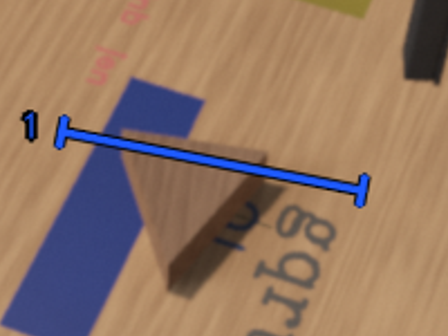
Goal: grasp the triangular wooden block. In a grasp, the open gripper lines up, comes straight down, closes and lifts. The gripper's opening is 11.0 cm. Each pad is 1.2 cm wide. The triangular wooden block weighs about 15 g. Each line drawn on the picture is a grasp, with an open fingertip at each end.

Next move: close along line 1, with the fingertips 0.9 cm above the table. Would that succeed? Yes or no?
Yes
